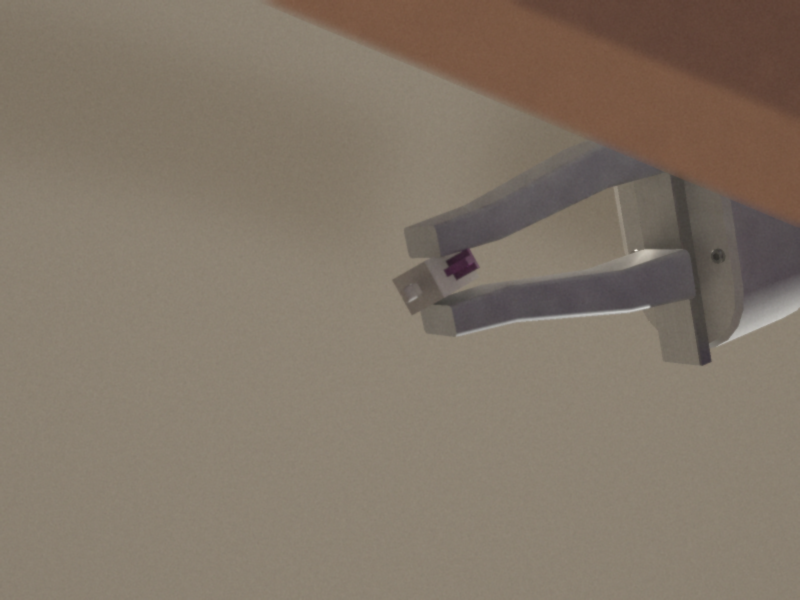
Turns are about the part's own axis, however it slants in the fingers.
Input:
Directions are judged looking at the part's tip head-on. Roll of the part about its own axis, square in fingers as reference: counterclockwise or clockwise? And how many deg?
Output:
Counterclockwise, 20 degrees
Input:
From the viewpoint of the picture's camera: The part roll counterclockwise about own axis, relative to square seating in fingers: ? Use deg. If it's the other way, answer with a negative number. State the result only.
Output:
20
